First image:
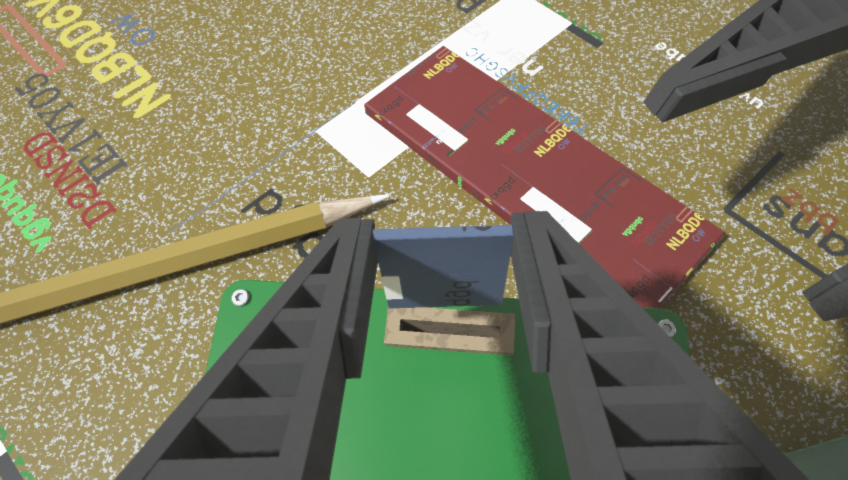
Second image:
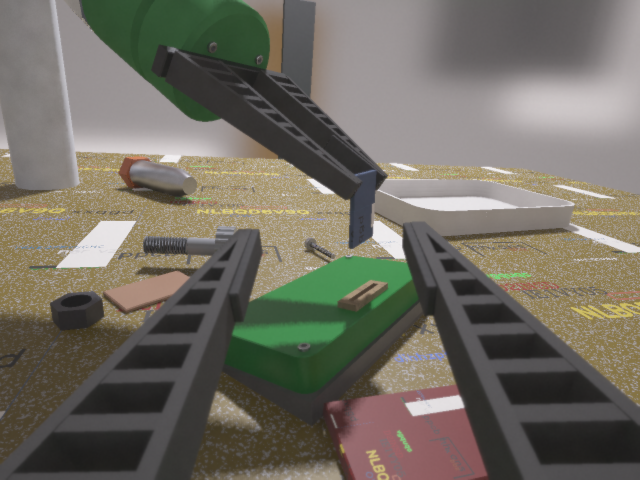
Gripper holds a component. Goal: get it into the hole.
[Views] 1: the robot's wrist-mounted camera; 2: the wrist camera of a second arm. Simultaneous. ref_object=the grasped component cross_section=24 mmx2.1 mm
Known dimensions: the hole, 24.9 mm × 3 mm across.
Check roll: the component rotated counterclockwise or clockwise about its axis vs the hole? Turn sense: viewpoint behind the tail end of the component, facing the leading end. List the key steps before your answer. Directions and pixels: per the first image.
Across its leading end, its midline runs from (388, 304) to (501, 300)
Matched to the hole, that would run from (389, 298) to (501, 306)
So it's rolled about 6° counterclockwise
Answer: counterclockwise

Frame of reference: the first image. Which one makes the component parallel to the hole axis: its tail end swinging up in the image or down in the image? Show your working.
Leading end at (445, 302)
30 mm back along its center line: (443, 237)
If it were straight, that would be at (441, 251)
The difference has a component of 14.1 px up in the image
At about 5.37 px/mm, that's 14.1 / 5.37 = 2.6 mm
Its tail end leans asin(2.6 / 30) = 5° that way, so its leading end points down in the image
Answer: down

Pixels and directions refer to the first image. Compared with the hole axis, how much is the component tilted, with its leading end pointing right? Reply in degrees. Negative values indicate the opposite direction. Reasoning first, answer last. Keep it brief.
Leading end at (445, 302)
30 mm back along its center line: (443, 237)
If it were straight, that would be at (441, 251)
The difference has a component of 1.8 px right
At about 5.8 px/mm, that's 1.8 / 5.8 = 0.3 mm
Its tail end leans asin(0.3 / 30) = 1° that way, so its leading end points left
Answer: -1

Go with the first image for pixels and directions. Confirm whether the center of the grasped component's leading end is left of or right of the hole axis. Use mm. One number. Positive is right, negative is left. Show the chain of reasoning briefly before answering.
Leading end at (445, 302), hole at (449, 328)
Gap along the axis ≈ 24.1 mm
Pushed straight in, it lands at (446, 331)
Its miss has a component of 2.9 px left
Scale that way ≈ 4.06 px/mm
Offset = 2.9 / 4.06 = 0.7 mm
Answer: -0.7

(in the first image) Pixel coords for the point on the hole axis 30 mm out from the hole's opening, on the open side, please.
(447, 290)

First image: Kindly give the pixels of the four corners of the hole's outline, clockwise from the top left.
(400, 318), (500, 326), (500, 338), (399, 330)

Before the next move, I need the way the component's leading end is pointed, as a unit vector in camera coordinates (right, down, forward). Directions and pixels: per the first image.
[0.04, 0.46, 0.89]

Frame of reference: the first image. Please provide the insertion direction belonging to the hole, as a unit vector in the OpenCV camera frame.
[0.05, 0.38, 0.92]

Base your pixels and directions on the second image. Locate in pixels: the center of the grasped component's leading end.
(361, 242)

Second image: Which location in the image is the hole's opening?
(363, 291)

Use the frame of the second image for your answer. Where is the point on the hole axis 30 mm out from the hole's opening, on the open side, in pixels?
(361, 230)

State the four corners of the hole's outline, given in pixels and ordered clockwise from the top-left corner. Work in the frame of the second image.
(347, 300), (373, 283), (378, 283), (353, 301)

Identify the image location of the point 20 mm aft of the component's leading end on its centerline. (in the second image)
(363, 199)

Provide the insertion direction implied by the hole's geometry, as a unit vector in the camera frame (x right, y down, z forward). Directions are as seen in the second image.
[0.06, 0.97, 0.23]

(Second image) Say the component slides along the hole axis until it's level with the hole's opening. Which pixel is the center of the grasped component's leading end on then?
(363, 290)

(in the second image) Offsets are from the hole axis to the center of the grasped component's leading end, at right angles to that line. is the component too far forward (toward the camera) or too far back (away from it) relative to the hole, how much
too far back, 0.9 mm

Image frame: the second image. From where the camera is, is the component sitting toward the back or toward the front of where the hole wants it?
back
